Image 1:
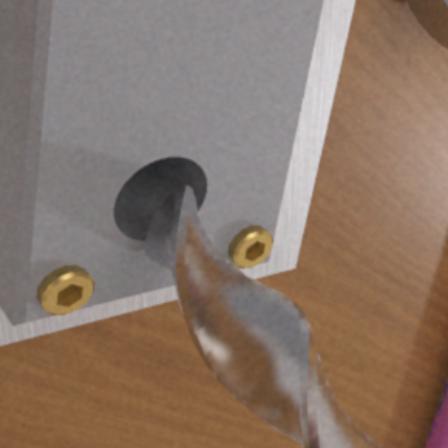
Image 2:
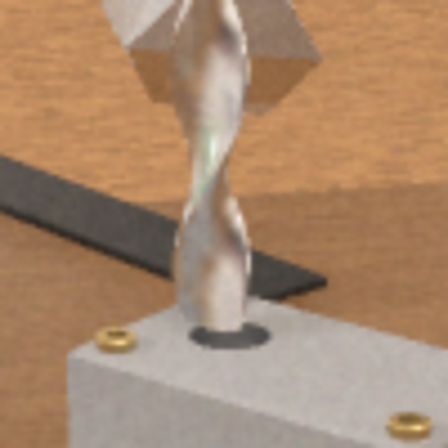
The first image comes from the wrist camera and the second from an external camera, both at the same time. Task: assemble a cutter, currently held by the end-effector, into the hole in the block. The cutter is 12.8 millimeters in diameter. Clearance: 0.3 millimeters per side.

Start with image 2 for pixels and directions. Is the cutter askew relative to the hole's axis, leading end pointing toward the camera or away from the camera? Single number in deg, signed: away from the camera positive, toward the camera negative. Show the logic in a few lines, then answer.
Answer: If it were straight, the cutter would be seen about 69° from end-on
It's seen about 73° from end-on
Its tail end leans 73 - 69 = 4° away from the camera, so its leading end points toward the camera
So: -4

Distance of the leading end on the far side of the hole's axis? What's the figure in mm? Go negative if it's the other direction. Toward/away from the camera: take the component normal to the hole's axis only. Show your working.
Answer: Image 2: leading end at (212, 322), hole at (230, 335)
Image 1: leading end at (170, 224), hole at (162, 199)
Let g be the gap along the axis, d the offset away from image 2's camera, and s the offset to the right in image 2
s ≈ -2.9 mm
In image 2 it looks 2.1 mm out along the axis: 0.93 g + 0.36 d = 2.1
In image 1 it looks -1.4 mm across the axis (right is positive): -1.0 d + 0.03 s = -1.4
Solving: g = 1.7 mm, d = 1.3 mm
So: 1.3

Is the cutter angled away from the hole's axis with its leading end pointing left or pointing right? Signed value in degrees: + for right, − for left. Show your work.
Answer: Leading end at (212, 322)
30 mm back along its center line: (209, 139)
If it were straight, that would be at (213, 143)
The difference has a component of 4.4 px left
At about 6.36 px/mm, that's 4.4 / 6.36 = 0.7 mm
Its tail end leans asin(0.7 / 30) = 1° that way, so its leading end points right
So: 1
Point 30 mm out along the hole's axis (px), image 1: (283, 329)
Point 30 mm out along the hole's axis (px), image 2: (231, 156)
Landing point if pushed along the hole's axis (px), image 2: (212, 332)
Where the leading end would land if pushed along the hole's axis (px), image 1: (164, 217)

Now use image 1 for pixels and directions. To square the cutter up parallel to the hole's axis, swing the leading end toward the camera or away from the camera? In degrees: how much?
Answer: Away, 1 deg

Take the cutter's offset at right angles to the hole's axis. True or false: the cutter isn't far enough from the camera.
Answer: False

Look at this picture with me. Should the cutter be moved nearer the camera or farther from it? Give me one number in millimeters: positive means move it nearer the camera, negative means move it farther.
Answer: +2.8 mm
